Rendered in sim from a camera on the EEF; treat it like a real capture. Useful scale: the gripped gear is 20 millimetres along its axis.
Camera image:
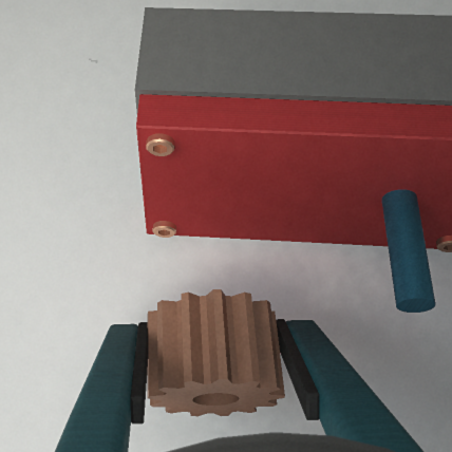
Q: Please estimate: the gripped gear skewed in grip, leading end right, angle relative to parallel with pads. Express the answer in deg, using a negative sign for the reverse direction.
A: 0
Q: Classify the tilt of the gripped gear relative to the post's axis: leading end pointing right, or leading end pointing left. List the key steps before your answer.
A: Leading end at (210, 315)
10 mm back along its center line: (213, 356)
If it were straight, that would be at (209, 356)
The difference has a component of 3.7 px right
At about 4.24 px/mm, that's 3.7 / 4.24 = 0.9 mm
Its back end leans asin(0.9 / 10) = 5° that way, so its leading end points left
Answer: Left
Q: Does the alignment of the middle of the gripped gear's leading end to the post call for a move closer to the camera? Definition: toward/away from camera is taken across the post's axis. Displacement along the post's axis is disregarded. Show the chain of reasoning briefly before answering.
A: Leading end at (210, 315), post at (415, 305)
Gap along the axis ≈ 1.5 mm
Pushed straight on, it lands at (210, 309)
Its miss has a component of 2.3 px farther from the camera
Scale that way ≈ 1.65 px/mm
Offset = 2.3 / 1.65 = 1.4 mm
Answer: Yes
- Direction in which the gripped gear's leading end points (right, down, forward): [-0.01, -0.82, 0.57]
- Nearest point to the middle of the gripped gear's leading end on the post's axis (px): (416, 312)
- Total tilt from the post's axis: 5°
